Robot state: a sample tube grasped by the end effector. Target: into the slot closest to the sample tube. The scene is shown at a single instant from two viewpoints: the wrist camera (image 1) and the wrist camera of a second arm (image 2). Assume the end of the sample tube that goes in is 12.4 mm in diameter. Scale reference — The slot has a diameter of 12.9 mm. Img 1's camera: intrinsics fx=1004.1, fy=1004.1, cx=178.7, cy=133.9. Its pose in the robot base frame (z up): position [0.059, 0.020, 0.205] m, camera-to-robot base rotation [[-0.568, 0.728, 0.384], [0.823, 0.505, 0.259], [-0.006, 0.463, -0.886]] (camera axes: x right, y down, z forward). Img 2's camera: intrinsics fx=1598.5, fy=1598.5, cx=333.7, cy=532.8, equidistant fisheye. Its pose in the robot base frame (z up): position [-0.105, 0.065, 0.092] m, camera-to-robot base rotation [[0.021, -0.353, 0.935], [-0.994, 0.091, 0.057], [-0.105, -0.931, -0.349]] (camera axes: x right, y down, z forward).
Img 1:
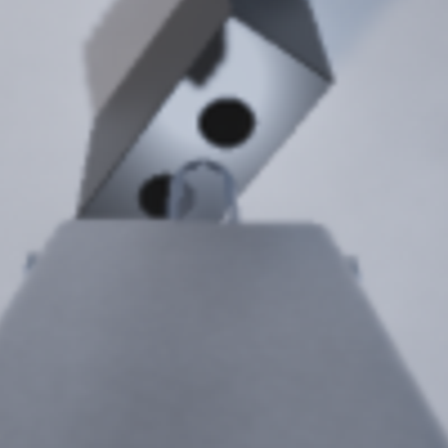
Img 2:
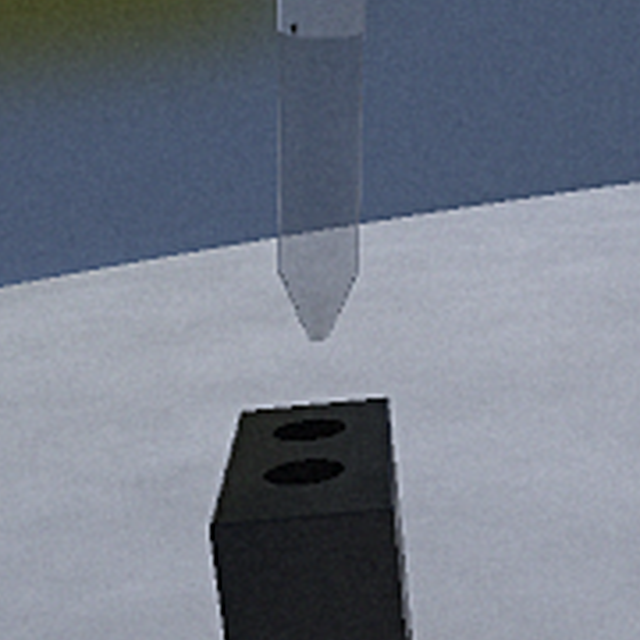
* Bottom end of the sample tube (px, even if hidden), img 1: (202, 171)
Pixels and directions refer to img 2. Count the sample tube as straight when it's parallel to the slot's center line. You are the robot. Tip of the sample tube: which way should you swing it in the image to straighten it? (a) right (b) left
a
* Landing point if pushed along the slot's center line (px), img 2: (331, 463)
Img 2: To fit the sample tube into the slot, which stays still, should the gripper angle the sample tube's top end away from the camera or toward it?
Angle the top end 9 degrees away from the camera.
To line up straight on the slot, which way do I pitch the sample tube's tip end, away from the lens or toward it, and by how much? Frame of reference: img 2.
Toward the lens, 9°
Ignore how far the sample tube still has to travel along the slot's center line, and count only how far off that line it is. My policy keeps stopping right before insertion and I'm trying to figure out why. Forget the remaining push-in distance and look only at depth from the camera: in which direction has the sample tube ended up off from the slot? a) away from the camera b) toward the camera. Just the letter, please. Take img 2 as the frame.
a
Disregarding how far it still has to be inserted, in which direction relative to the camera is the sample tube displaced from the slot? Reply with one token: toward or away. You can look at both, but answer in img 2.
away
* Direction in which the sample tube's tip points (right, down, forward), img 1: [0.02, -0.28, 0.96]
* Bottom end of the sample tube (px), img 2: (317, 337)
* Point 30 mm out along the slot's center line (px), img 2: (282, 287)
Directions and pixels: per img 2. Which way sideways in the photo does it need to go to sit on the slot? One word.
left
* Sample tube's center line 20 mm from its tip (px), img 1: (203, 207)
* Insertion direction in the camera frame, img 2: [0.11, 0.93, 0.35]
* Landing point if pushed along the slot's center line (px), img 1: (201, 123)
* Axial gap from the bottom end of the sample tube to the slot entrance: 21 mm
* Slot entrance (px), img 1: (226, 123)
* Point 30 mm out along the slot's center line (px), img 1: (232, 195)
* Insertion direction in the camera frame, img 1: [0.01, -0.46, 0.89]
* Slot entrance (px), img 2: (304, 472)
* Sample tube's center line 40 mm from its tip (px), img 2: (320, 88)
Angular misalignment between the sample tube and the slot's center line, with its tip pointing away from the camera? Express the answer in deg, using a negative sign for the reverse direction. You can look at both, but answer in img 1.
+11
